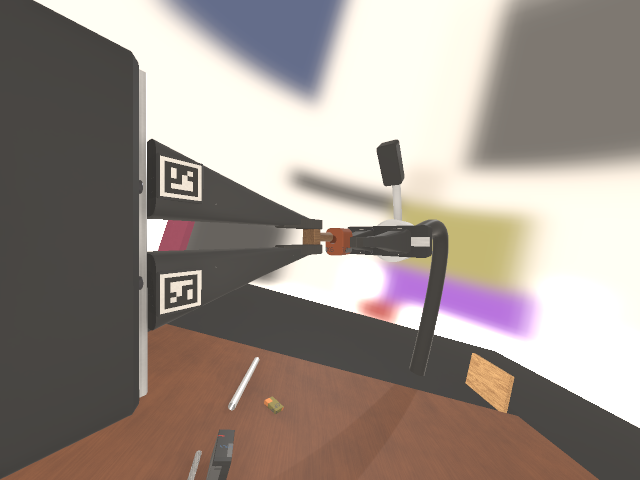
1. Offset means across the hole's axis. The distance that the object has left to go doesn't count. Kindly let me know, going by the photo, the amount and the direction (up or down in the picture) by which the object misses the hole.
Up, 2.4 mm

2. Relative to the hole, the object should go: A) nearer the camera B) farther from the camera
B

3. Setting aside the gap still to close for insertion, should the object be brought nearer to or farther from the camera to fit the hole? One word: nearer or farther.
farther
